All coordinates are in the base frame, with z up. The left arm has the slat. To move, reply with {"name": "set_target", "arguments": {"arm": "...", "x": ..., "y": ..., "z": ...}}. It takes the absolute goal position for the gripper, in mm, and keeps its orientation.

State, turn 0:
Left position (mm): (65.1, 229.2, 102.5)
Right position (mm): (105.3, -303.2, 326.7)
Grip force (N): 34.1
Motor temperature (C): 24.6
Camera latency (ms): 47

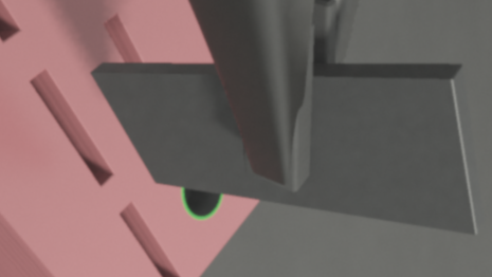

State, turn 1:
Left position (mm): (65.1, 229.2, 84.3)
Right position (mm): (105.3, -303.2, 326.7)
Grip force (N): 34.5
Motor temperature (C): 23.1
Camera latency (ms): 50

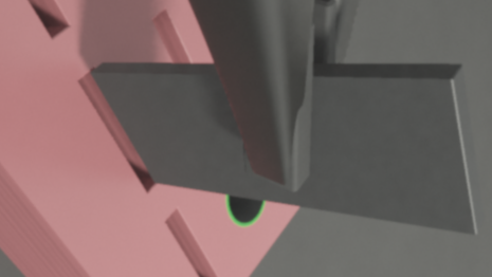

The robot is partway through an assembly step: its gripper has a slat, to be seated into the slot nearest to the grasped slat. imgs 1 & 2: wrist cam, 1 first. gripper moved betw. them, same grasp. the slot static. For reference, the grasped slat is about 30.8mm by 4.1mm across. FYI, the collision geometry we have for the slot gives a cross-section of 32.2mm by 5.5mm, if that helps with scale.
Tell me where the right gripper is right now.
(105.3, -303.2, 326.7)

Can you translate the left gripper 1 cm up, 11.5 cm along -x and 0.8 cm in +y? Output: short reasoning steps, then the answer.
Now at (65.1, 229.2, 84.3)
Move by (-115.0, 8.0, 10.0)
x: 65.1 - 115.0 = -49.9
y: 229.2 + 8.0 = 237.2
z: 84.3 + 10.0 = 94.3
=> {"name": "set_target", "arguments": {"arm": "left", "x": -49.9, "y": 237.2, "z": 94.3}}
